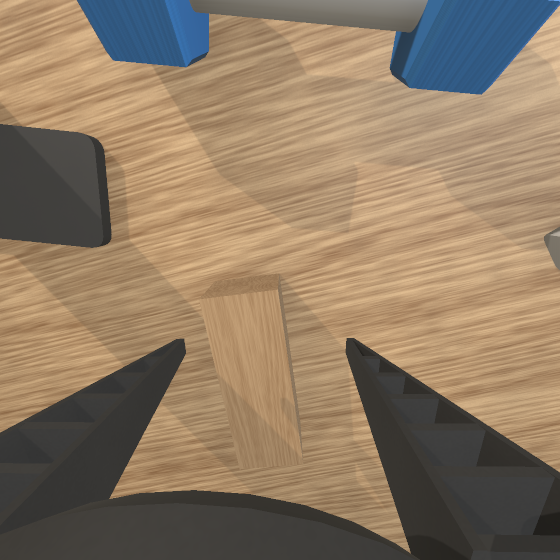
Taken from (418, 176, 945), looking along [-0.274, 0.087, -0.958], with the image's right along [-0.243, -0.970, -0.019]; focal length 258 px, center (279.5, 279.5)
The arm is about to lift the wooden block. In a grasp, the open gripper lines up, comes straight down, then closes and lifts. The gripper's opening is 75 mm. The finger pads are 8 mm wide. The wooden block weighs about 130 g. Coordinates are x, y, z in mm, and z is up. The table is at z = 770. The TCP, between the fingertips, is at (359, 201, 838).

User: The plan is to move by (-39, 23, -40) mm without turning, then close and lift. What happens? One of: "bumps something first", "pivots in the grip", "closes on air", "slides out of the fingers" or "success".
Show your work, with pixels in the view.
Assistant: Open fingertips: (194, 371) and (307, 370)
Their height above the table: 28 mm
Way in: clear.
The fingers overlap it by 8 mm from their tips.
Width at the pads: 47 mm
Once gripped, the pads press on it about 5° from head-on.
Weight: about 130 g
Center of mass: (259, 372), 9 mm horizontally from the middle of where it's gripped
The pads can hold that.
Answer: success

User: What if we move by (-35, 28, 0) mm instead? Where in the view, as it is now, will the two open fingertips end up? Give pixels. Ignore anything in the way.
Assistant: (157, 414) and (303, 415)

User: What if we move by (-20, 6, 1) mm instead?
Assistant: (187, 384) and (341, 384)

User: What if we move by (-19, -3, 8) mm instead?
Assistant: (200, 388) and (364, 388)

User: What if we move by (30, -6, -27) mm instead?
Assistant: (195, 267) and (336, 266)

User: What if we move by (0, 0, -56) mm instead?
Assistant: (215, 301) and (327, 301)

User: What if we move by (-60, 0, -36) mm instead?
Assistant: (236, 394) and (349, 394)

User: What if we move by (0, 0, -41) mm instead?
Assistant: (209, 310) and (330, 310)
